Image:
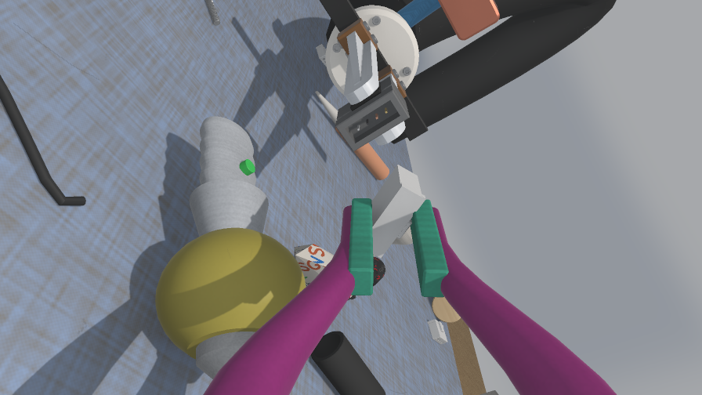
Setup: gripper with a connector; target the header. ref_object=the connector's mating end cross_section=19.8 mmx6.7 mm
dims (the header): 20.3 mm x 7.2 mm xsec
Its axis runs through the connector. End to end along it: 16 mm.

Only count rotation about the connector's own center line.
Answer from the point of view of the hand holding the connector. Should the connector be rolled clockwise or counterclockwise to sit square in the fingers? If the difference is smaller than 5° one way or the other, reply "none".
Counterclockwise
